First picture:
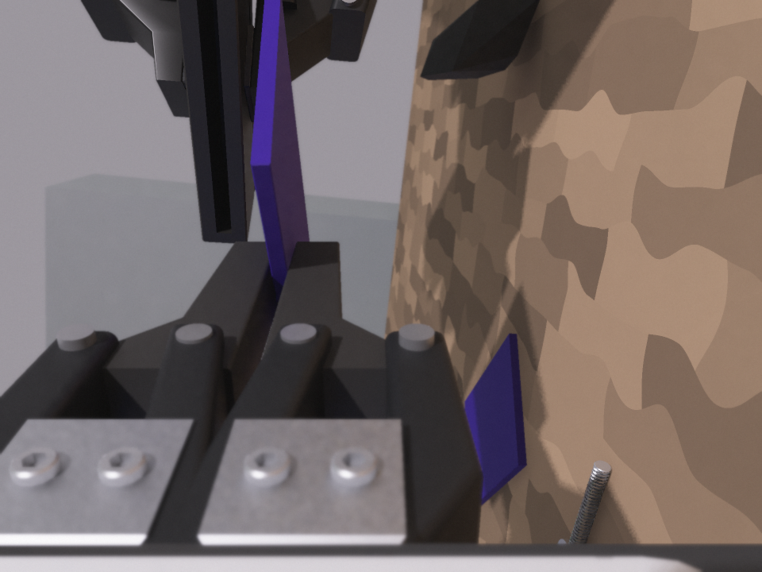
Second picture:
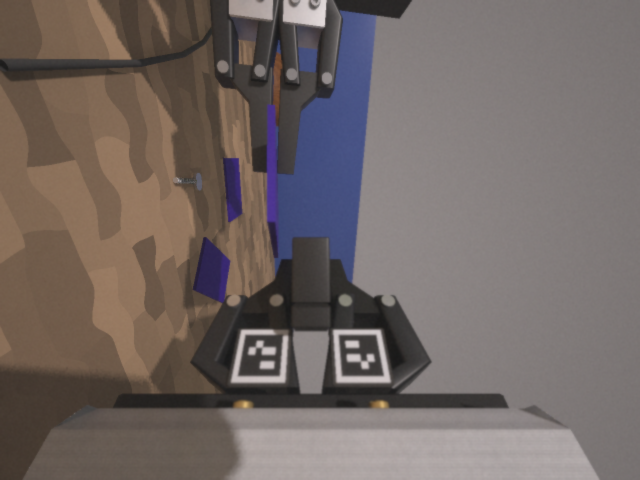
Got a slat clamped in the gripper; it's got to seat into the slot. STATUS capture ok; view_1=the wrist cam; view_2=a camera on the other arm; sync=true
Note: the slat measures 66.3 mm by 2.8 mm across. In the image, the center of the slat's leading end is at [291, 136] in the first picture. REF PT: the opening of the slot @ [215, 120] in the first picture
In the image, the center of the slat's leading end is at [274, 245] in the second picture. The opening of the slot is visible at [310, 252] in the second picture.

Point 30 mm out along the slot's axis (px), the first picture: [194, 213]
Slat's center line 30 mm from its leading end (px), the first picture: [287, 240]
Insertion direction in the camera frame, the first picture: [-0.03, -0.74, 0.67]
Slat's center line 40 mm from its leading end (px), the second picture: [274, 165]
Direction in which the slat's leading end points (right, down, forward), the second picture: [0.04, 0.97, -0.24]
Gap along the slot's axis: 3.3 mm
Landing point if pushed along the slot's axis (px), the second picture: [274, 252]
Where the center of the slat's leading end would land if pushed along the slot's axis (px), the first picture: [292, 127]
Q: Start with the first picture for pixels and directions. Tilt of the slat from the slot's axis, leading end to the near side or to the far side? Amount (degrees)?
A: Near side, 3.8°
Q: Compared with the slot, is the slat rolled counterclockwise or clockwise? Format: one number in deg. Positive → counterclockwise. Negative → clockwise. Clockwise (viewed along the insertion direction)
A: 6.3
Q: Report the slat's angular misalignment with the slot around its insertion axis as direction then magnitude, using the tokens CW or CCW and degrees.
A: CCW 6.3
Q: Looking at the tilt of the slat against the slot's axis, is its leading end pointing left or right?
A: Left
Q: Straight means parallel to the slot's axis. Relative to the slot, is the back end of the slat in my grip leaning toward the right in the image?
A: Yes
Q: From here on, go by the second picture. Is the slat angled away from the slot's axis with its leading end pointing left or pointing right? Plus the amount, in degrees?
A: Right, 1.9°
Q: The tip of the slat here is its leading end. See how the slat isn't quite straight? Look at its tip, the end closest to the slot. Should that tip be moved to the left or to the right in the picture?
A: Left
